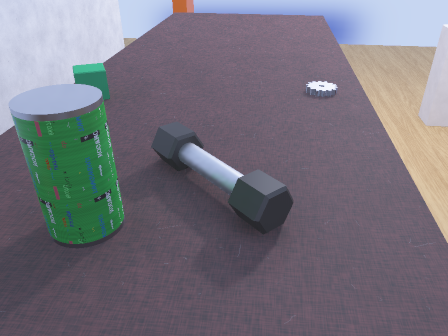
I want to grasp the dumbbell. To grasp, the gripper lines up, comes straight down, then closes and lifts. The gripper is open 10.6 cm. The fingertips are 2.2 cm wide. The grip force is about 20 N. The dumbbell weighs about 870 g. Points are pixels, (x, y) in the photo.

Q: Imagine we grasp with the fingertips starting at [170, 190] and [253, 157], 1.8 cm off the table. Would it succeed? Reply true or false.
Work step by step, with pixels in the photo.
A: Way in: clear.
The fingers overlap it by 1.5 cm from their tips.
Width at the pads: 2.3 cm
Once gripped, the pads press on it head-on.
Weight: about 870 g
Center of mass: [214, 170], 0.0 cm horizontally from the middle of where it's gripped
The pads can hold that.
Answer: true
